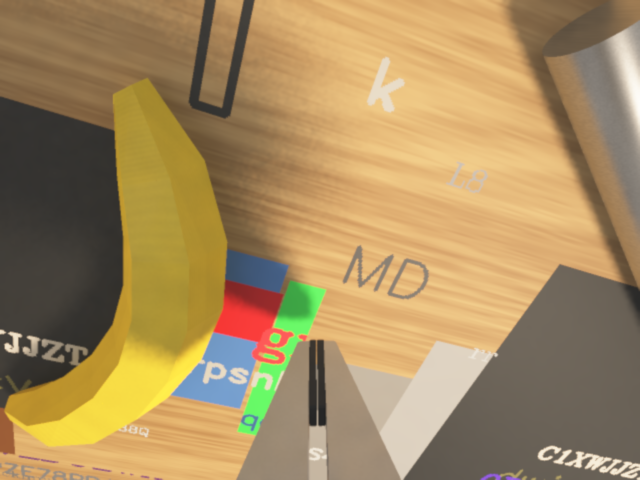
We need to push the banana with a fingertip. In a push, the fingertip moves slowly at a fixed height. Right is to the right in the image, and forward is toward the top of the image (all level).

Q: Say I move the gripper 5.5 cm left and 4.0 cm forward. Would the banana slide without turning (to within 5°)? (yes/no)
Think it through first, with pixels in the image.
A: The push goes from (316, 348) to (122, 244).
In the image, it goes mostly left.
The center of mass is at (134, 330).
The push's line passes above the center of mass.
Pushing left, above the center of mass, turns it counterclockwise.
Answer: no
